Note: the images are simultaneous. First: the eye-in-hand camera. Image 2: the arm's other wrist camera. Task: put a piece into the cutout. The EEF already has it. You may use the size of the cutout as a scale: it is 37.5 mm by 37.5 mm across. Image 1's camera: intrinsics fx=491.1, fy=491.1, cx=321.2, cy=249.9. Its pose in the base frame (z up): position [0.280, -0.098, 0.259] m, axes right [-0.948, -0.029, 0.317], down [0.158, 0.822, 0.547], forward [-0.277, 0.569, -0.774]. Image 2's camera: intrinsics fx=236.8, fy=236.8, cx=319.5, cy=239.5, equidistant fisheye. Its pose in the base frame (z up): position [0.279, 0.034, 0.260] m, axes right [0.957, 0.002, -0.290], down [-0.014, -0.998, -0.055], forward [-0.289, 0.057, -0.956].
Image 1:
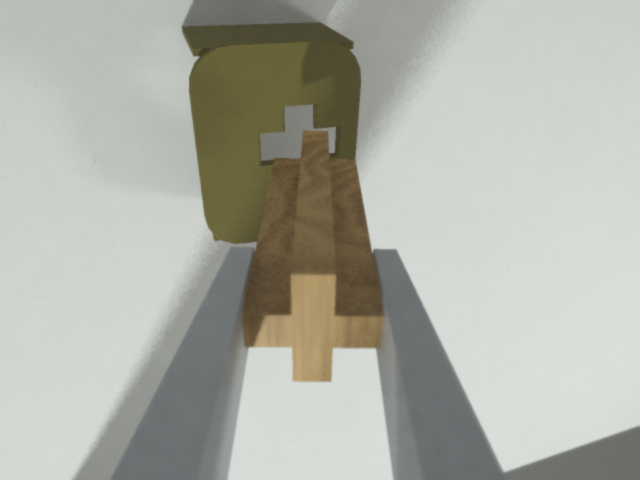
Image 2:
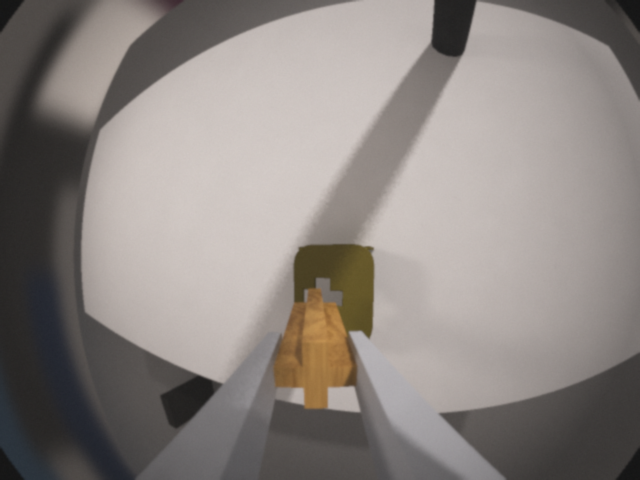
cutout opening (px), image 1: [300, 145]
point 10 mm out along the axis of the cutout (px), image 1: [306, 154]
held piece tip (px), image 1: [314, 170]
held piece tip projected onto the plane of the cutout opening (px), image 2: [325, 301]
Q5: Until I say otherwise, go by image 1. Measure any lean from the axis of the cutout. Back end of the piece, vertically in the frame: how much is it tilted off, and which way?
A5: 4°, up
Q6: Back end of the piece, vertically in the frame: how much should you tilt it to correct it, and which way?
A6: 4°, down
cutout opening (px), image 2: [322, 298]
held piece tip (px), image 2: [314, 308]
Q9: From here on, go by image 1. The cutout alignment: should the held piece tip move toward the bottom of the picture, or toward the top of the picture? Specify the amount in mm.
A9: 2.7 mm down
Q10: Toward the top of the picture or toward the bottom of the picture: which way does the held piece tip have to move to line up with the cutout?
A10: down
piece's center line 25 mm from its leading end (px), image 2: [314, 318]
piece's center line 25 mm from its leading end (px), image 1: [314, 195]
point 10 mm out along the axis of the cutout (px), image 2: [319, 300]
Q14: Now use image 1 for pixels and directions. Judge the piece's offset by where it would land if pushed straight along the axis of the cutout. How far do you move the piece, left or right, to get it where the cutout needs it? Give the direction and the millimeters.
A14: 3.1 mm right
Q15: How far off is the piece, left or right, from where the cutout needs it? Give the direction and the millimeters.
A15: 3.1 mm left
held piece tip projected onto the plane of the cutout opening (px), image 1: [293, 141]
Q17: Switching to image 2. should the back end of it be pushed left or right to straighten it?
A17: left
